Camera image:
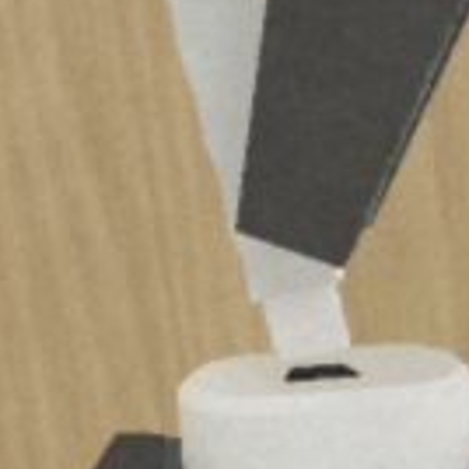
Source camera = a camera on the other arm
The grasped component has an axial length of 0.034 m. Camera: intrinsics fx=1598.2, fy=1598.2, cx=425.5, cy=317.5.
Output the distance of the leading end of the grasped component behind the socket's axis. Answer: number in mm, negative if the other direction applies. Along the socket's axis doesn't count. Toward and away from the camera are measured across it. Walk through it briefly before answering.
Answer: Tip at (316, 349), socket at (320, 372)
Gap along the axis ≈ 3.6 mm
Pushed straight in, it lands at (317, 392)
Its miss has a component of 20.5 px toward the viewer
Scale that way ≈ 4.04 px/mm
Offset = 20.5 / 4.04 = 5.1 mm
Answer: -5.1
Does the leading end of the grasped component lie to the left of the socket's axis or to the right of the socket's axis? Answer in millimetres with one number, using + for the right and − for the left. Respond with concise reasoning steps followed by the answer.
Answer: Tip at (316, 349), socket at (320, 372)
Gap along the axis ≈ 3.6 mm
Pushed straight in, it lands at (317, 392)
Its miss has a component of 3.4 px to the left
Scale that way ≈ 12.63 px/mm
Offset = 3.4 / 12.63 = 0.3 mm
Answer: -0.3
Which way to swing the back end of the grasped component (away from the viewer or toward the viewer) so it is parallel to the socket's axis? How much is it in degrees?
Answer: 3 degrees toward
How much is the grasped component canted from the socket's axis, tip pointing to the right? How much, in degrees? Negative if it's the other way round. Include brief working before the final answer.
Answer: Tip at (316, 349)
20 mm back along its center line: (247, 97)
If it were straight, that would be at (307, 90)
The difference has a component of 60.6 px to the left
At about 13.57 px/mm, that's 60.6 / 13.57 = 4.5 mm
Its back end leans asin(4.5 / 20) = 13° that way, so its tip points to the right
Answer: 13
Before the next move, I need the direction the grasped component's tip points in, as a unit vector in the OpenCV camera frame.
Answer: [0.24, 0.94, 0.24]
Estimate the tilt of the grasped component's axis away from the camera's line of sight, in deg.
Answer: 76
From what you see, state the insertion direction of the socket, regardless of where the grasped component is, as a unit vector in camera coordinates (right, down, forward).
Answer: [0.01, 0.96, 0.28]
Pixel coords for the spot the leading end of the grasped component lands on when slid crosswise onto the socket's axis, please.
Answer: (319, 330)
